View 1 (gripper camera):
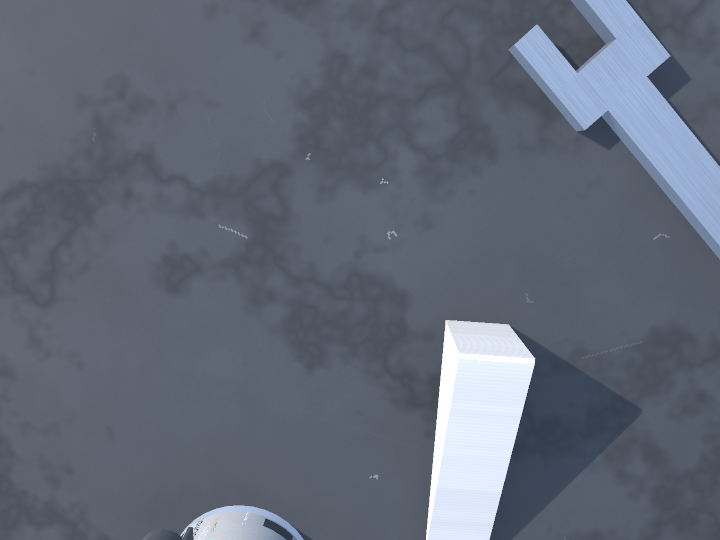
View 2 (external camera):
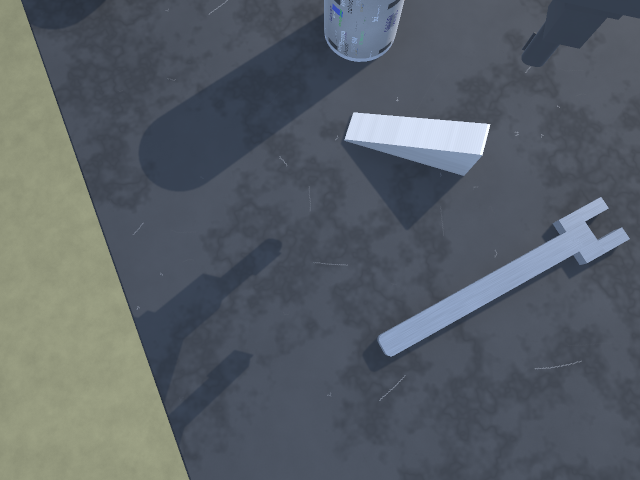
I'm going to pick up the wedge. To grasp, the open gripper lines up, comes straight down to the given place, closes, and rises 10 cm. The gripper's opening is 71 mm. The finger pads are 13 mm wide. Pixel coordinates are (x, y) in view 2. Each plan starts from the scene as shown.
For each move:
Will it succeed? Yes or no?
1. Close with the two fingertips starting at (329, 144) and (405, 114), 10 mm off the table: No
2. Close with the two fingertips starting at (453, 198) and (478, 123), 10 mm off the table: Yes
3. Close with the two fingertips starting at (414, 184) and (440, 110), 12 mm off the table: Yes
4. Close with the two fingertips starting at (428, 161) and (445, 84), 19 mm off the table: Yes
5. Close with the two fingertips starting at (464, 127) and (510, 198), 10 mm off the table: No
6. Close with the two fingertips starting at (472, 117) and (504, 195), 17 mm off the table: No
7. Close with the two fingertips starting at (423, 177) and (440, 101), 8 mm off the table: Yes
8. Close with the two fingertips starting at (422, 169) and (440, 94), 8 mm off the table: Yes
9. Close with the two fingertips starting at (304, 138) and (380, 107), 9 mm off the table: No
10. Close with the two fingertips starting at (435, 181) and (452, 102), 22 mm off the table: Yes
